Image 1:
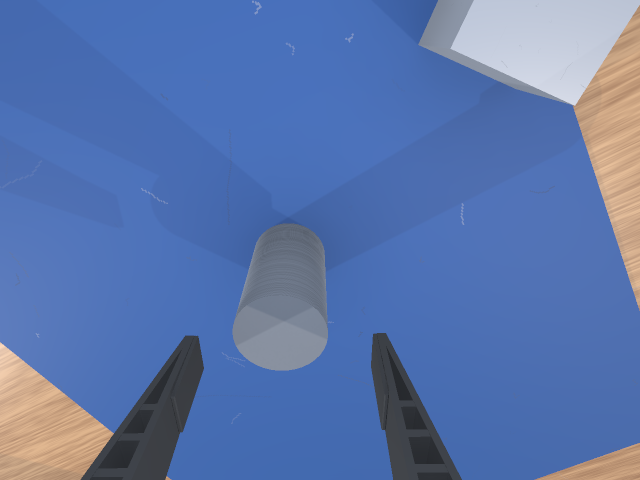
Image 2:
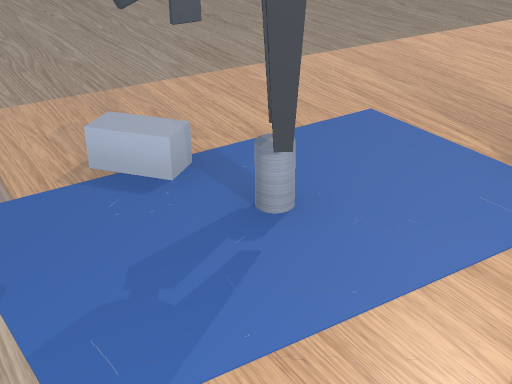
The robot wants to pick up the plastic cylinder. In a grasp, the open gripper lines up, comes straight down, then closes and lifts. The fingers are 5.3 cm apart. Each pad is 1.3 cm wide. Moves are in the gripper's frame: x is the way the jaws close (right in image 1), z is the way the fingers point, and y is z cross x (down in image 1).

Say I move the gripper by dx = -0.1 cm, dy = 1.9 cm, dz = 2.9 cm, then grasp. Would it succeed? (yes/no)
no

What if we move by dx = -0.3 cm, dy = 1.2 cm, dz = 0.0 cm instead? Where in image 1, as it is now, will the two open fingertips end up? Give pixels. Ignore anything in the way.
(198, 380) and (362, 378)

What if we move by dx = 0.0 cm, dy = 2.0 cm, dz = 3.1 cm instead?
(227, 337) and (359, 336)

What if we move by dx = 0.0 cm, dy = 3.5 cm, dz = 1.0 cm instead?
(221, 406) and (363, 404)

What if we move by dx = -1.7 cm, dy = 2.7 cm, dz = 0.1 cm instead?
(161, 412) and (316, 410)

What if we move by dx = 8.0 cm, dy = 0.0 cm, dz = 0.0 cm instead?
(457, 348) and (626, 346)

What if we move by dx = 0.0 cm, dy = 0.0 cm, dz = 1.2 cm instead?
(210, 326) and (367, 324)

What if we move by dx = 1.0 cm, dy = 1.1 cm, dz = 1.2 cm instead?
(243, 353) and (395, 351)

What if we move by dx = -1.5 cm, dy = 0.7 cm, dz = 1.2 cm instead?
(170, 344) and (324, 342)
